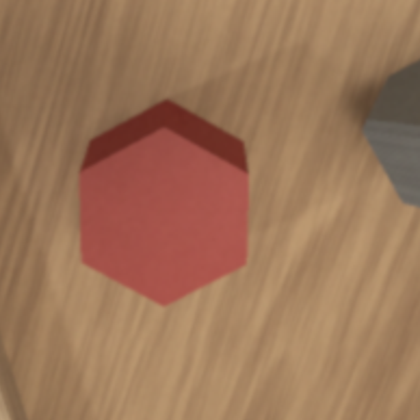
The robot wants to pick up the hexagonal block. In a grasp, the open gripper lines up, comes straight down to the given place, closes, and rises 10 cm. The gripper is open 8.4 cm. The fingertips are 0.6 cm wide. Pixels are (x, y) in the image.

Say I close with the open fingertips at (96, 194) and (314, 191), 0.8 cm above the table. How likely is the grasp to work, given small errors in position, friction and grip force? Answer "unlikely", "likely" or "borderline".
unlikely
